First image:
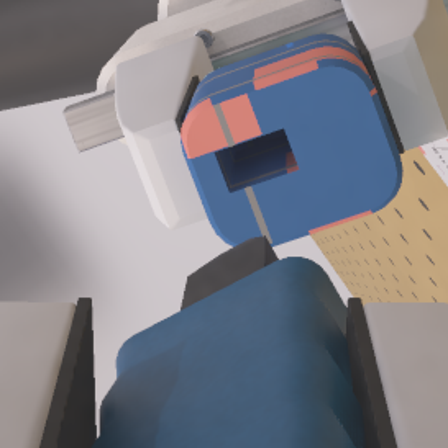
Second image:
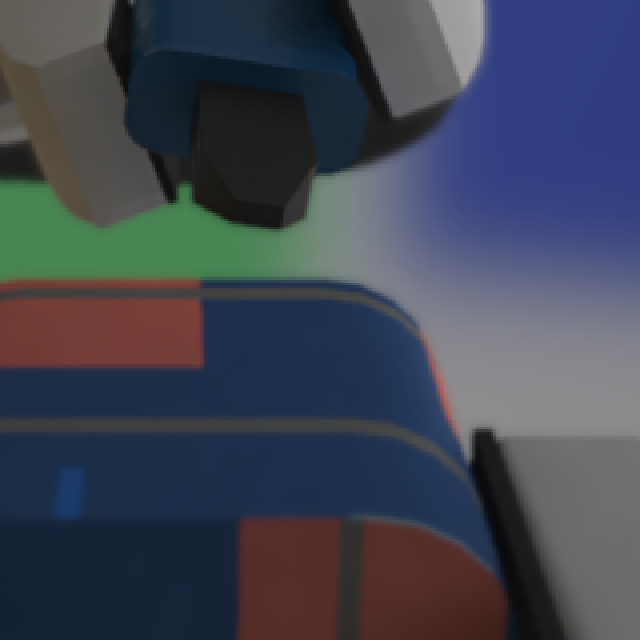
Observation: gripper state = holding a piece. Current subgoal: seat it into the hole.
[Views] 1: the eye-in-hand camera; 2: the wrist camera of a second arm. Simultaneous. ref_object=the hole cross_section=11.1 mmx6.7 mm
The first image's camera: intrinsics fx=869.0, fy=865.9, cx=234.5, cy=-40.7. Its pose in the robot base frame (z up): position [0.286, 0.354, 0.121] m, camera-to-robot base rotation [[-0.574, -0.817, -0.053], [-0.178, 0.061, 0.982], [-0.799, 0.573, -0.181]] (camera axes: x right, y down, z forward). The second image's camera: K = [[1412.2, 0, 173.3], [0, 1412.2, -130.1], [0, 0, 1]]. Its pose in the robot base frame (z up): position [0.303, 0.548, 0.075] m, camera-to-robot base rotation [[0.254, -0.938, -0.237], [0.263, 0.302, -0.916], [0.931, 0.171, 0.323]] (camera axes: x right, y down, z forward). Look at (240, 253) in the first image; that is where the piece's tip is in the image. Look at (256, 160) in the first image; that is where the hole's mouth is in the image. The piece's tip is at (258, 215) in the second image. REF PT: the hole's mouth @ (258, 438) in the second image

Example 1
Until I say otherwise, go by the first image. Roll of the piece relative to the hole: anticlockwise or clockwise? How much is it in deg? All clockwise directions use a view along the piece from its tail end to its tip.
9° anticlockwise
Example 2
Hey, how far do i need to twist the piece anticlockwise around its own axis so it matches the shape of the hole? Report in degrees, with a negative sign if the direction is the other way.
-9
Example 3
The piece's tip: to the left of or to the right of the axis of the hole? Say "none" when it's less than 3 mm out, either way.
none
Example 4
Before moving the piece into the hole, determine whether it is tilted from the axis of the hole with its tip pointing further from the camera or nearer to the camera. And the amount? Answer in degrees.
0°
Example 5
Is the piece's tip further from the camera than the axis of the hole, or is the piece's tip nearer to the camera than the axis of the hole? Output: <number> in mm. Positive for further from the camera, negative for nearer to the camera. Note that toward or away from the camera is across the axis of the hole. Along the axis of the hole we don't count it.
1.5
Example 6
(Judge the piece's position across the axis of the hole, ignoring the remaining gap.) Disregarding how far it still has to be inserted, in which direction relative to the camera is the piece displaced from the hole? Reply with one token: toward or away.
away
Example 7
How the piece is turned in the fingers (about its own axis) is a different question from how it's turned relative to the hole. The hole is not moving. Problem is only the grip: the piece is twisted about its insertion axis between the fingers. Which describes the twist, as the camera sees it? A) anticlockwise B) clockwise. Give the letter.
A
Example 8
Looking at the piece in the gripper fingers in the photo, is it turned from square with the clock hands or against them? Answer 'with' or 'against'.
against
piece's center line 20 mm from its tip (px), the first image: (232, 346)
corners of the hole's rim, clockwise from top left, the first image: (214, 152), (283, 128), (299, 169), (229, 193)
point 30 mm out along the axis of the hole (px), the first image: (251, 246)
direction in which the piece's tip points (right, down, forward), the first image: [0.05, -0.10, 0.99]
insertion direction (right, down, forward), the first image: [0.05, -0.10, 0.99]
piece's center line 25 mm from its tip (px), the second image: (243, 91)
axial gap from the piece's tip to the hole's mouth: 29.1 mm
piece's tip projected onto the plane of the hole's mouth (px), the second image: (286, 450)
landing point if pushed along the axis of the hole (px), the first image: (248, 169)
